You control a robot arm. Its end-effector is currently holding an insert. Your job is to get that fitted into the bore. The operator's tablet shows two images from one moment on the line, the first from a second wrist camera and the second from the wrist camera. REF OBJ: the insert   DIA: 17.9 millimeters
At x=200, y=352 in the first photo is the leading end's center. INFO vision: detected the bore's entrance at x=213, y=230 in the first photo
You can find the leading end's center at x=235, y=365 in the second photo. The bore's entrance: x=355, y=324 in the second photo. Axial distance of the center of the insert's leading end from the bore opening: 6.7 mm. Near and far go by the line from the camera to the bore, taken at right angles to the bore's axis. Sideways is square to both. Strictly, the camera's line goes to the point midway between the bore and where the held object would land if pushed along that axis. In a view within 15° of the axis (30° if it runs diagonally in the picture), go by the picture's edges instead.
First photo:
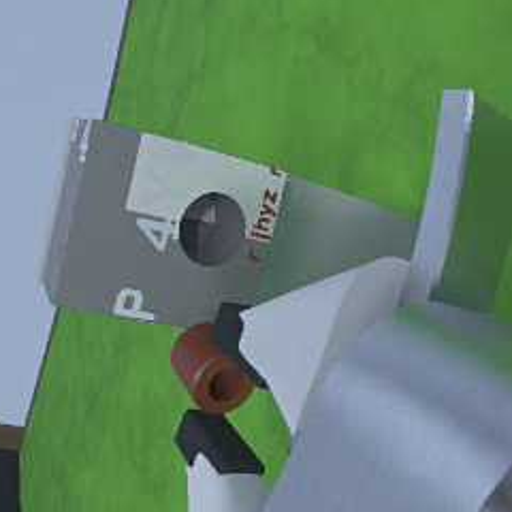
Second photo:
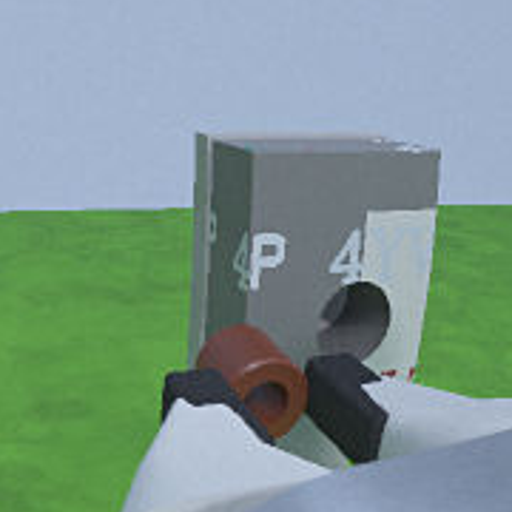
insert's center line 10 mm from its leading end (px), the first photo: x=214, y=369
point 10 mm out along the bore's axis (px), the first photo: x=228, y=237
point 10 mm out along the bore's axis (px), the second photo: x=377, y=340
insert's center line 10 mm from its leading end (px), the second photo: x=251, y=385
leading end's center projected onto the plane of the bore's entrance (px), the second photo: x=224, y=352
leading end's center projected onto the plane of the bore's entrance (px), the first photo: x=192, y=343
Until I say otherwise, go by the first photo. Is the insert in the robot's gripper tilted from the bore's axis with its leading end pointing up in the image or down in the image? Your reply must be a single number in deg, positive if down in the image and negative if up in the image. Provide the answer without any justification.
-2
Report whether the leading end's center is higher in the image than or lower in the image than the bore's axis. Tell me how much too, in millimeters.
33 mm lower
